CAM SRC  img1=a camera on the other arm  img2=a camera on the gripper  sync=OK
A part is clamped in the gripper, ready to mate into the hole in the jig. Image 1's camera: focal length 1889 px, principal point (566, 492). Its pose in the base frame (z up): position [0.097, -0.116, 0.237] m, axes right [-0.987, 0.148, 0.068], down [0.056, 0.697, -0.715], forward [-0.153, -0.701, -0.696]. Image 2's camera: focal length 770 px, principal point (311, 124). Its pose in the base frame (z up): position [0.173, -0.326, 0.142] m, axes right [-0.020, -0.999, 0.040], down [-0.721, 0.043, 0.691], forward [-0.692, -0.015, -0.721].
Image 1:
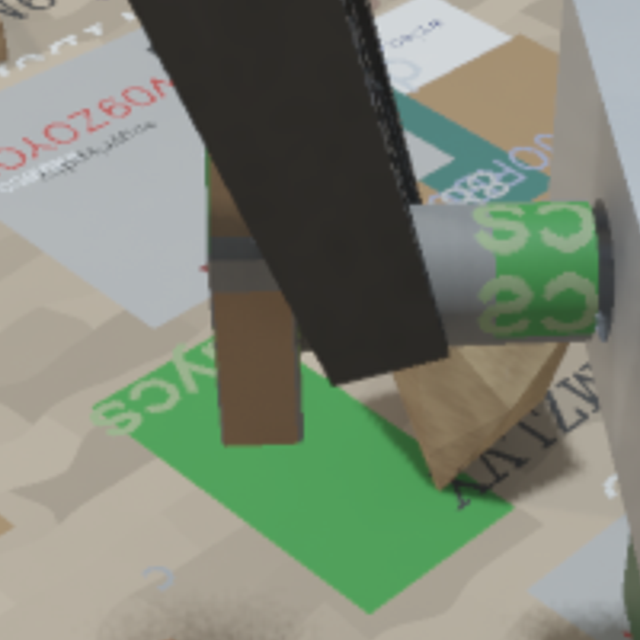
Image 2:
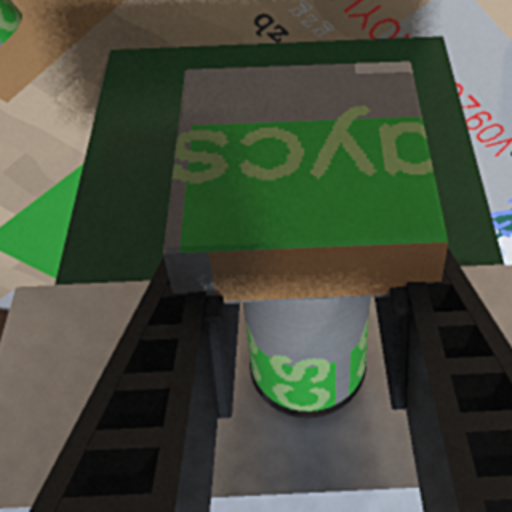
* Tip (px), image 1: (586, 270)
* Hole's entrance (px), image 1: (600, 270)
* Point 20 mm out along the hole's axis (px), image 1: (460, 275)
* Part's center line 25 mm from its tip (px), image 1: (410, 276)
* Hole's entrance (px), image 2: (308, 361)
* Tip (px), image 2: (308, 355)
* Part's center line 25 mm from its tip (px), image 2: (305, 270)
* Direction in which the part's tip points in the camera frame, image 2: [0.01, 0.72, 0.69]
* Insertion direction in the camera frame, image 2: [0.02, 0.72, 0.69]
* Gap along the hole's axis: 2.0 mm
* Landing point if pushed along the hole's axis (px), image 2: (308, 361)
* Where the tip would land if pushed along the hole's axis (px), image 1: (600, 270)
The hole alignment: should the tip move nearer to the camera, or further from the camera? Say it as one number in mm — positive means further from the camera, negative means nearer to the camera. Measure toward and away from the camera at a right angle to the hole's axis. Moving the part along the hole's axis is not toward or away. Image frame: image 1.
-0.1
